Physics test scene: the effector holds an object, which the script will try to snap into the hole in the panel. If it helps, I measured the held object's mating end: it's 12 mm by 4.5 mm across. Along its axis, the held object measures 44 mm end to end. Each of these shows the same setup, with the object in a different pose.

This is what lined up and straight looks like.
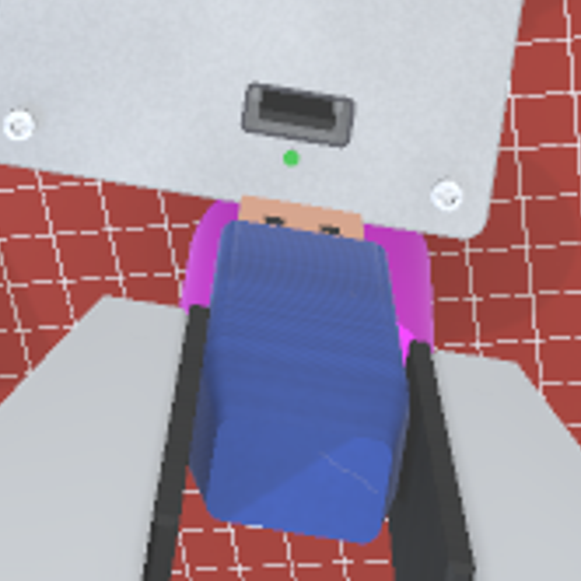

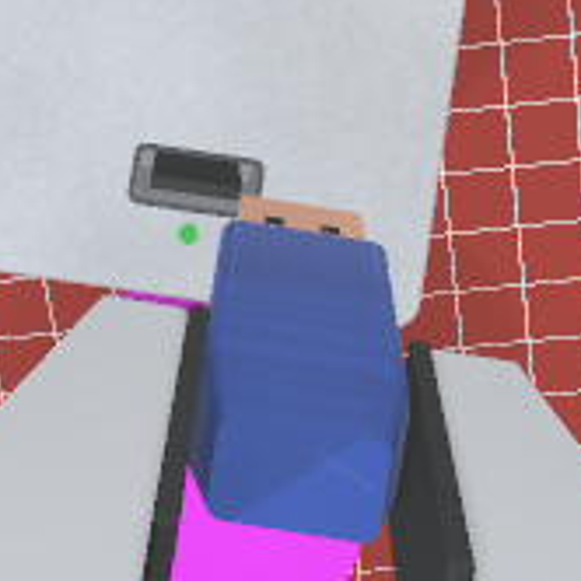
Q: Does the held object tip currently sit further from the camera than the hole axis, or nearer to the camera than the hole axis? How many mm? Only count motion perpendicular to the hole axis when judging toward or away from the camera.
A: further, 2.5 mm
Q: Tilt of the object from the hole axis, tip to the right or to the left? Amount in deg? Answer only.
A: right, 4°
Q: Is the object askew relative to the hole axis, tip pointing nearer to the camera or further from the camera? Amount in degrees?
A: nearer, 4°
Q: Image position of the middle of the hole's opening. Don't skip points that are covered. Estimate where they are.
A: (196, 181)
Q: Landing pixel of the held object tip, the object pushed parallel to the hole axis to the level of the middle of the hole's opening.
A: (293, 197)

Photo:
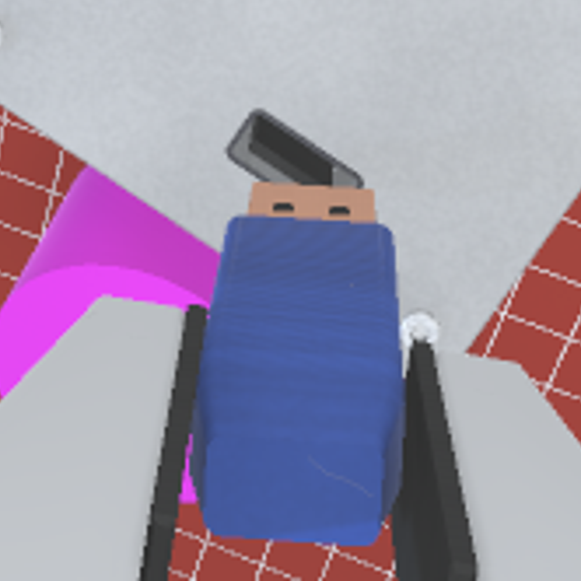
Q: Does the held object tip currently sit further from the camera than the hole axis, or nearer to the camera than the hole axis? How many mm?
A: further, 1.4 mm
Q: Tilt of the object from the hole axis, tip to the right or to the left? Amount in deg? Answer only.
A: 0°
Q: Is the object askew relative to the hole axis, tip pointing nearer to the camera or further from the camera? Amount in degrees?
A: 0°
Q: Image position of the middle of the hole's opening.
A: (294, 167)
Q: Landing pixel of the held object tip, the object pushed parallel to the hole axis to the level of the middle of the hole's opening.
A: (314, 182)

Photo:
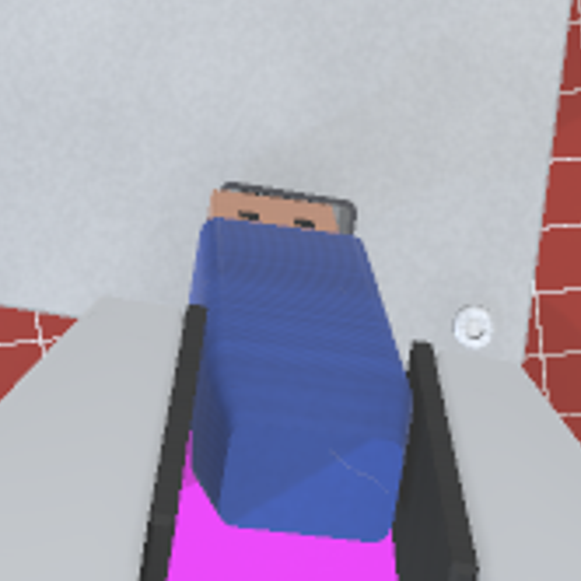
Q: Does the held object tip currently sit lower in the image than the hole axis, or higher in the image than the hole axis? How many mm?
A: higher, 0.8 mm
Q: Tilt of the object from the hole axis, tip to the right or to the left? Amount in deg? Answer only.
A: left, 4°
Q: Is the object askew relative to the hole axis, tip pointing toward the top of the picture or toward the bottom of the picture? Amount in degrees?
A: up, 8°
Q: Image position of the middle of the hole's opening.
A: (284, 223)
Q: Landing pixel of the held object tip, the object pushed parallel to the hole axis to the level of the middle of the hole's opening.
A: (268, 215)

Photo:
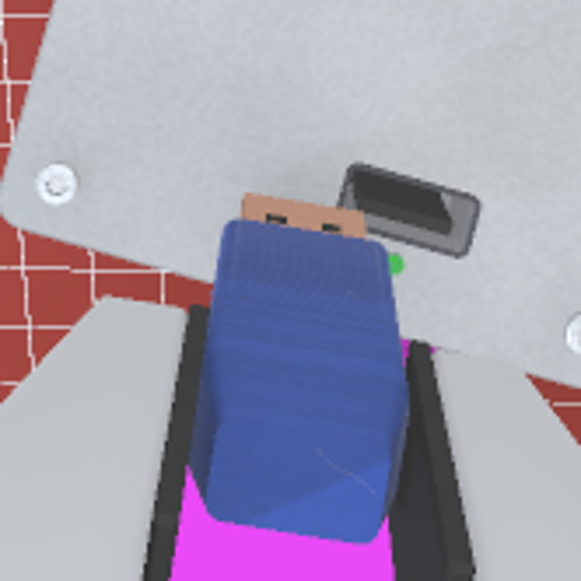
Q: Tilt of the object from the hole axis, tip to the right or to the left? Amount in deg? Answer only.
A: right, 2°
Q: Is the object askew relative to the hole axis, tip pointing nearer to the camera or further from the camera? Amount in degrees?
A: nearer, 4°
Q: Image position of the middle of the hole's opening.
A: (408, 210)
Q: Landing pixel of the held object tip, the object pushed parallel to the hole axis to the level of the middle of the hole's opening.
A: (300, 222)

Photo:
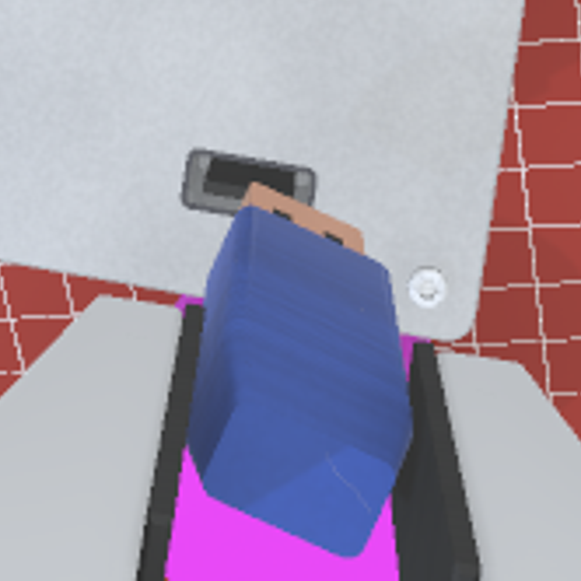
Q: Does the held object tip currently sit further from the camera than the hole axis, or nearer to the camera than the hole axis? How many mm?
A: further, 0.2 mm
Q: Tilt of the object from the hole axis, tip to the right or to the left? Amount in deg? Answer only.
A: left, 2°
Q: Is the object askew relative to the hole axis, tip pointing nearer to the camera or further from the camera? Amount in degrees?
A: nearer, 2°
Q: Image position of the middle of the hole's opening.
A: (248, 188)
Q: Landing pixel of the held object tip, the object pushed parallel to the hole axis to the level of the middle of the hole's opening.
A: (300, 198)

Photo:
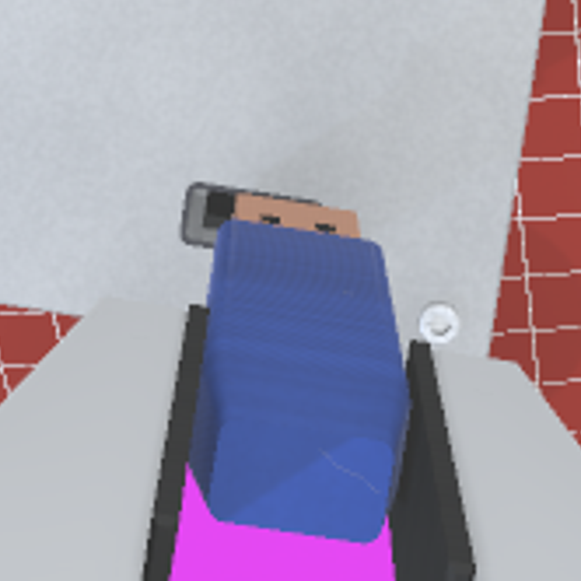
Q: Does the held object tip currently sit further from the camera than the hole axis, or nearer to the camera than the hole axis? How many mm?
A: nearer, 0.5 mm
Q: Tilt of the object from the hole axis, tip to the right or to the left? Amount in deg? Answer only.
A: left, 1°
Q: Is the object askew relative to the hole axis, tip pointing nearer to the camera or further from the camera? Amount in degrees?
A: 0°
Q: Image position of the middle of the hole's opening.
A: (251, 222)
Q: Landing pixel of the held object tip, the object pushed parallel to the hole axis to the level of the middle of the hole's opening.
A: (293, 219)

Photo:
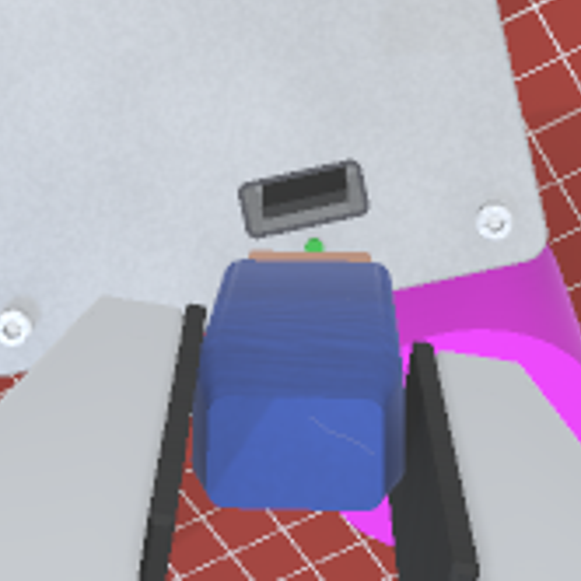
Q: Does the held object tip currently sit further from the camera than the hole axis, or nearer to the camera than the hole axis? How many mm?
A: further, 1.7 mm
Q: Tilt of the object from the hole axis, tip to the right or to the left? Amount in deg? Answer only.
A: right, 2°
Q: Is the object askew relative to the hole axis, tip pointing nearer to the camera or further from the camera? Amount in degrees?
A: further, 8°
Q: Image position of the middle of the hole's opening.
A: (303, 199)
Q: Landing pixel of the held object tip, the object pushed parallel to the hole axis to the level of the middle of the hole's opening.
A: (308, 214)
